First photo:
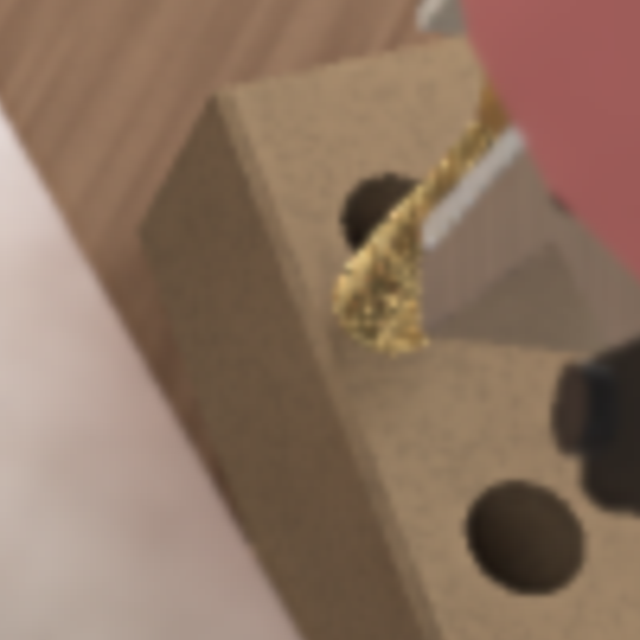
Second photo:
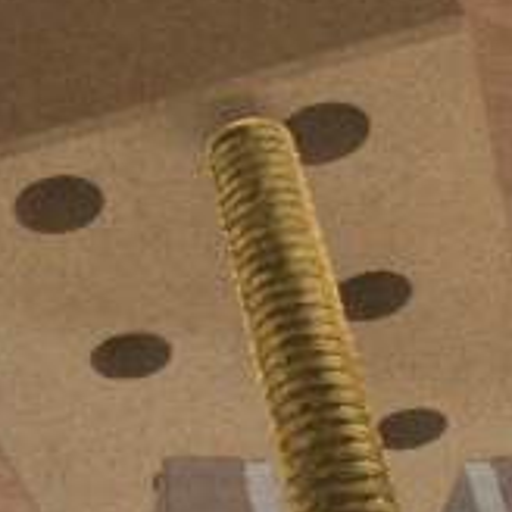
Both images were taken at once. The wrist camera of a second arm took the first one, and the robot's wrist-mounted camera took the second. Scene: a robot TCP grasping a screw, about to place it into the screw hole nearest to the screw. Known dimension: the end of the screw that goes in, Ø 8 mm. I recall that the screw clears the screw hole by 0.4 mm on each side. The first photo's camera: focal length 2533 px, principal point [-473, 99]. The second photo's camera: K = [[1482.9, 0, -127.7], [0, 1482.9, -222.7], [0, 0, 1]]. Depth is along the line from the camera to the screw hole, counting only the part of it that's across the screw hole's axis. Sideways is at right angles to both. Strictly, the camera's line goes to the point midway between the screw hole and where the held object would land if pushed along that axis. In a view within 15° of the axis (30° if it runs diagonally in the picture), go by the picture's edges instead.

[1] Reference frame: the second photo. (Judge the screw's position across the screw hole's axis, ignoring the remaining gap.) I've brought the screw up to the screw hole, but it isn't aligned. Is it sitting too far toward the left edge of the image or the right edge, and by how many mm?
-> The left edge, 6.6 mm
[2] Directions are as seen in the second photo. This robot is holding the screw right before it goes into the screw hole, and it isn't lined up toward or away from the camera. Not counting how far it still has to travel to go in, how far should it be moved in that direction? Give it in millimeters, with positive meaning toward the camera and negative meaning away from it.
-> -4.5 mm
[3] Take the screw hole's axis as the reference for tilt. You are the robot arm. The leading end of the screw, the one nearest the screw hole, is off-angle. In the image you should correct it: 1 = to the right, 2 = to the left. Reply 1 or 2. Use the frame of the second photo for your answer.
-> 2
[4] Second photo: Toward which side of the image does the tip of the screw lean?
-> Right
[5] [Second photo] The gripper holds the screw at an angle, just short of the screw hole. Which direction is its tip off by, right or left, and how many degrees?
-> Right, 2.5 degrees
